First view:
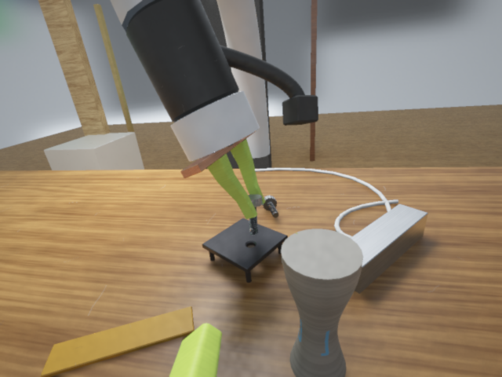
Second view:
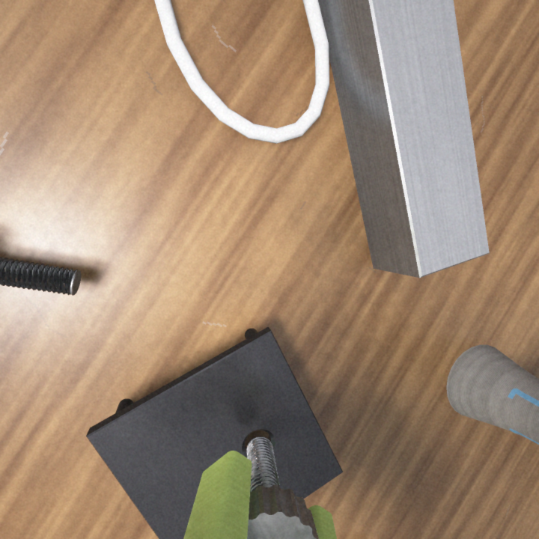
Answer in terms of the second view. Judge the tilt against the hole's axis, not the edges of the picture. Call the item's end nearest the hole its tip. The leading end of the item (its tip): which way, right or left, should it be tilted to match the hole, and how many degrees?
Left, 8°
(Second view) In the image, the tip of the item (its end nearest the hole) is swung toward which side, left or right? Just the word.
right
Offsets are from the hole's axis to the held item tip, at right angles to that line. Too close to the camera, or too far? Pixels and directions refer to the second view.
Too close.
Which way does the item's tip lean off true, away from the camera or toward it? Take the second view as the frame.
Away
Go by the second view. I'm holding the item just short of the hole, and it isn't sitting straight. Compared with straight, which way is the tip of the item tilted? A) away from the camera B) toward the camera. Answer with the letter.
A
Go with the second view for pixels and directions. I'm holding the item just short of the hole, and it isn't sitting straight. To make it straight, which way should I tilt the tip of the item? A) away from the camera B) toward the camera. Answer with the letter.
B
